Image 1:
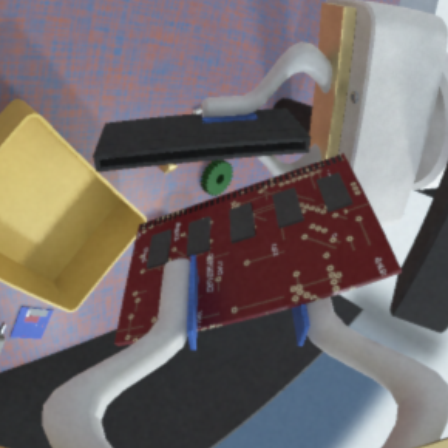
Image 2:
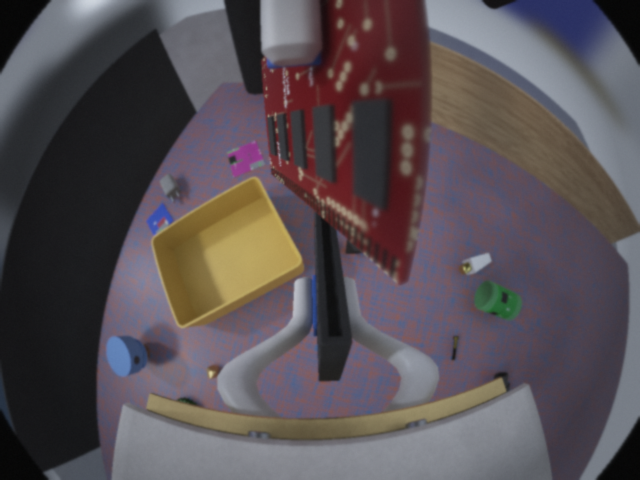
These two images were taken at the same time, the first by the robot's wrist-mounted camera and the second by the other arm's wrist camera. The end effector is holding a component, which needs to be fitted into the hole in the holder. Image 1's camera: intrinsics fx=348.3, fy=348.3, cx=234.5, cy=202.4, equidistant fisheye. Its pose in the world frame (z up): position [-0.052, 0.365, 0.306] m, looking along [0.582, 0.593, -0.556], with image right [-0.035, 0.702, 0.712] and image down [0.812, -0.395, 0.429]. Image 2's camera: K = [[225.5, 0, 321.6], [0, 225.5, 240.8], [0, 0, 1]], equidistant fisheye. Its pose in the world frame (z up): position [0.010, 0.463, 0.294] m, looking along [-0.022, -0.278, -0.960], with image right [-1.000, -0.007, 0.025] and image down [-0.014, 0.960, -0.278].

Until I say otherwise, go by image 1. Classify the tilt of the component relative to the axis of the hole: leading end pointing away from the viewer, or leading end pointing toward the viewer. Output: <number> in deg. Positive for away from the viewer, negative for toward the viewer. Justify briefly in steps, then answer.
If it were straight, the component would be seen about 36° from end-on
It's seen about 38° from end-on
Its back end leans 38 - 36 = 2° away from the viewer, so its leading end points toward the viewer
=> -2
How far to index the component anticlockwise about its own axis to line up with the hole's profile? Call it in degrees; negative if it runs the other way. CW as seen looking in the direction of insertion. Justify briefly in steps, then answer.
Across its leading end, its midline runs from [143, 224] to [339, 156]
Matched to the hole, that would run from [129, 194] to [339, 190]
So it's rolled about 23° anticlockwise
=> -23
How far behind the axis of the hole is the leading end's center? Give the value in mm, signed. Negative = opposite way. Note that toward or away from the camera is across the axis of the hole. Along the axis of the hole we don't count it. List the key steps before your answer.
Image 1: leading end at [235, 191], hole at [204, 152]
Image 2: leading end at [305, 201], hole at [326, 232]
Let g be the gap along the axis, d the offset away from image 1's camera, and s the offset to the right in image 1
s ≈ 6.7 mm
In image 1 it looks 14.9 mm out along the axis: 0.47 g + 0.88 d - 0.05 s = 14.9
In image 2 it looks 8.3 mm out along the axis: 0.8 g - 0.17 d - 0.57 s = 8.3
Solving: g = 16.9 mm, d = 8.3 mm
=> +8.3
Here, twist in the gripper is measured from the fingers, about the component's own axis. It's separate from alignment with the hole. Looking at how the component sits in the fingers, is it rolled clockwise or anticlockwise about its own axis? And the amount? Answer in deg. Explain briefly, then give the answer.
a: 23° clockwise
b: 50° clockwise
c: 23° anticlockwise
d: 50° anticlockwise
Across its leading end, its midline runs from [143, 224] to [339, 156]
Square in the fingers, that would run from [129, 194] to [339, 190]
So it's rolled about 23° anticlockwise
=> c
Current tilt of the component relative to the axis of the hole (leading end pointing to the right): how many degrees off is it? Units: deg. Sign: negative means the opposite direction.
+8
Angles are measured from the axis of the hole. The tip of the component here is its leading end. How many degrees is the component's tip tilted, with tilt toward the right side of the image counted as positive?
8°
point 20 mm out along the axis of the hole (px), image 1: [211, 182]
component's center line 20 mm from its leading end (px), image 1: [238, 234]
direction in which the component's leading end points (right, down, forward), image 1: [-0.04, -0.64, 0.77]
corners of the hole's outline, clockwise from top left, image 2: [318, 185], [325, 186], [343, 335], [328, 335]
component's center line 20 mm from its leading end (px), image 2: [300, 126]
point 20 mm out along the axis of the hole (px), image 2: [329, 178]
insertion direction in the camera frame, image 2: [-0.02, 0.78, 0.62]
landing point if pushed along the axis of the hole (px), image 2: [306, 248]
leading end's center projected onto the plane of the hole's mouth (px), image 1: [227, 166]
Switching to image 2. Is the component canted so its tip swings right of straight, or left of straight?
Right
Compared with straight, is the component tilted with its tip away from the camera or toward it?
It's tilted with its tip toward the camera.
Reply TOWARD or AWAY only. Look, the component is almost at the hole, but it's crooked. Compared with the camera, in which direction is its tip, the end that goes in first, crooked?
TOWARD
